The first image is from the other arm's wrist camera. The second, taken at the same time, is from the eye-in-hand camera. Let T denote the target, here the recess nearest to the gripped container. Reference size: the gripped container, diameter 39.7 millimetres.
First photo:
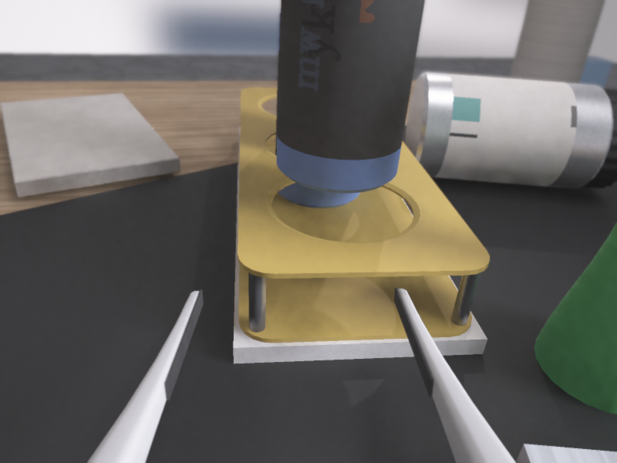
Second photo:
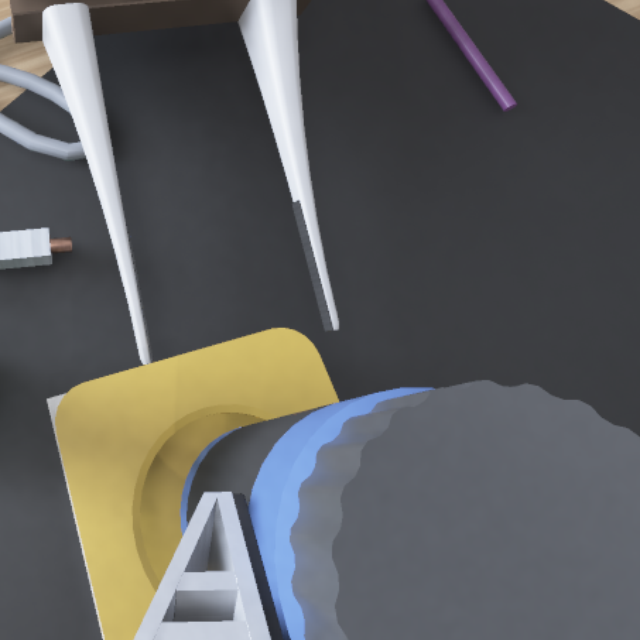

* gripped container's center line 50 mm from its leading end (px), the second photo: (359, 546)
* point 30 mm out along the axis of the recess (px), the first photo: (351, 117)
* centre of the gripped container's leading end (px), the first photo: (336, 169)
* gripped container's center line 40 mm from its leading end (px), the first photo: (348, 42)
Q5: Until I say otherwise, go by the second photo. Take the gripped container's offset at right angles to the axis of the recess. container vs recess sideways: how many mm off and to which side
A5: 3.2 mm, right
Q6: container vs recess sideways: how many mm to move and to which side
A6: 3.2 mm, left
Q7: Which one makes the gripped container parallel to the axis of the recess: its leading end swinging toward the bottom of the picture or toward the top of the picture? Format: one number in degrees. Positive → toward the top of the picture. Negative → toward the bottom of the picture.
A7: 0
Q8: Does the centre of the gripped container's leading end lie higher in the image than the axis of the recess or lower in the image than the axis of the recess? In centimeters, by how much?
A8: higher, 0.06 cm
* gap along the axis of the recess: 1.23 cm
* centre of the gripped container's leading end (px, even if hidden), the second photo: (266, 518)
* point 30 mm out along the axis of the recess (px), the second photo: (274, 528)
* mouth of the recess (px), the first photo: (342, 202)
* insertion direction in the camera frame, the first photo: [-0.06, 0.86, 0.51]
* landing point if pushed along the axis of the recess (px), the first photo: (333, 202)
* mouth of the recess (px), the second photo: (239, 516)
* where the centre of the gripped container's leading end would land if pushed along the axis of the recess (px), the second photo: (252, 514)
